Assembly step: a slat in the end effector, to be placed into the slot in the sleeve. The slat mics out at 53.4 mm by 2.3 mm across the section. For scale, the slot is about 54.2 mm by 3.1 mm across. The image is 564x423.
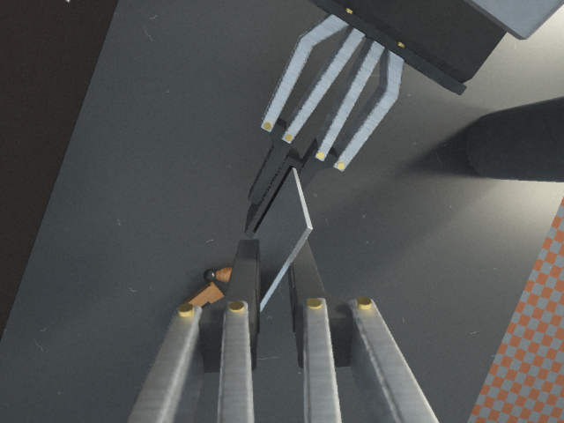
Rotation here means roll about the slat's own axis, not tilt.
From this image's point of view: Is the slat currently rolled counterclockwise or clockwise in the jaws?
clockwise
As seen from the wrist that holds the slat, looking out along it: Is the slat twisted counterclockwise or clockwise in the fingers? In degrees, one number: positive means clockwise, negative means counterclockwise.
30
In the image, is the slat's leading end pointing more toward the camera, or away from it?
away
